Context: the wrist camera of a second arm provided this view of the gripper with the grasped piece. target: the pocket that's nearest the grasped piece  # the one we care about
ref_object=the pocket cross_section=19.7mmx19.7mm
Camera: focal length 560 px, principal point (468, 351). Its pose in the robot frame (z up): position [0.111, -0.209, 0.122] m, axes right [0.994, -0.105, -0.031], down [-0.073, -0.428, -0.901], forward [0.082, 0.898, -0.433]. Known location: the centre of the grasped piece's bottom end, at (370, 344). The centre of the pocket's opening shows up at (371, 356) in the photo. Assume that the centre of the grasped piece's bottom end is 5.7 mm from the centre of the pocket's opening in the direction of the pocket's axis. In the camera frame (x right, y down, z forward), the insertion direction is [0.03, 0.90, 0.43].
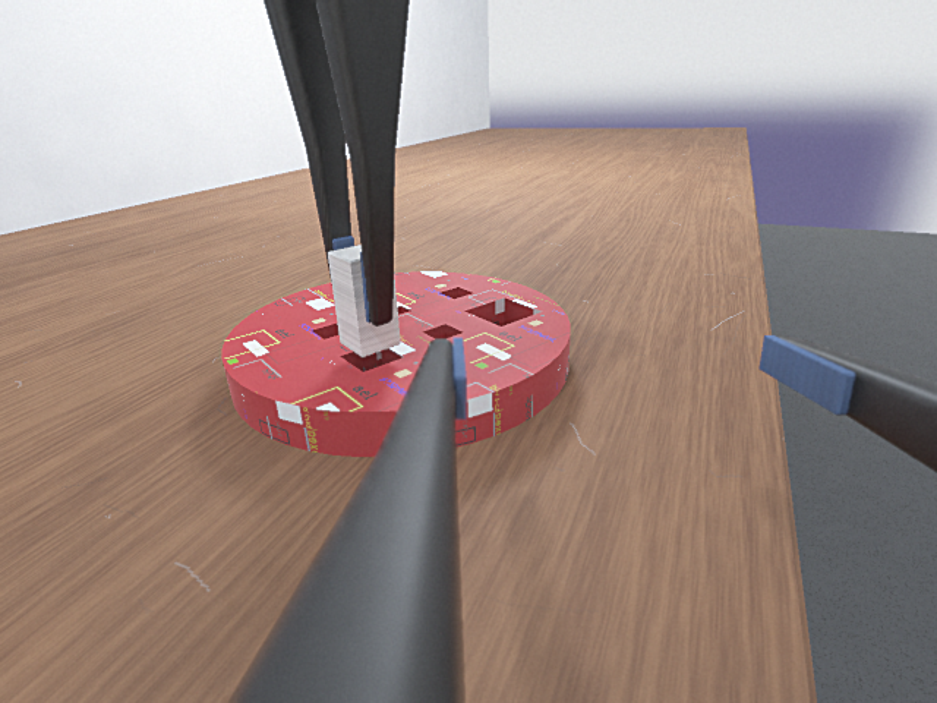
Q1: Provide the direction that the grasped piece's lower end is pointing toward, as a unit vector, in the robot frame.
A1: [0.00, 0.00, -1.00]

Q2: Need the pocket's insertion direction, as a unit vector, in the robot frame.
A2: [0.00, 0.00, -1.00]

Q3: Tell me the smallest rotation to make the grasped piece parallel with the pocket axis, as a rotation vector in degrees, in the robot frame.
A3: [0, 0, 0]

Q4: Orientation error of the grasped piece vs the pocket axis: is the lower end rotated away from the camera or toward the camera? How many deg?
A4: 0 deg

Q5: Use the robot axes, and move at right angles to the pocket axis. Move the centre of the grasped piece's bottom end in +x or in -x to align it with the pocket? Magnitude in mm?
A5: 0.0 mm

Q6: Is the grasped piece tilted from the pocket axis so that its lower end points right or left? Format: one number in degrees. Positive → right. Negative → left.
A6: 0

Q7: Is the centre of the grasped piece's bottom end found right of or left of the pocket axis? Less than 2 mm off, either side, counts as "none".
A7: none

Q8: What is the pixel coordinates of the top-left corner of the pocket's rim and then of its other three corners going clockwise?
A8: (339, 356), (379, 342), (404, 357), (363, 372)

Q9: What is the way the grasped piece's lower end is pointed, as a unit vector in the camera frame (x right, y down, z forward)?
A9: [0.03, 0.90, 0.43]

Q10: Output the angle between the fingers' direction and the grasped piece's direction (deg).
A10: 2 deg

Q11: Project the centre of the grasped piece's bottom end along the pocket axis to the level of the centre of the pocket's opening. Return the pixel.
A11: (371, 356)
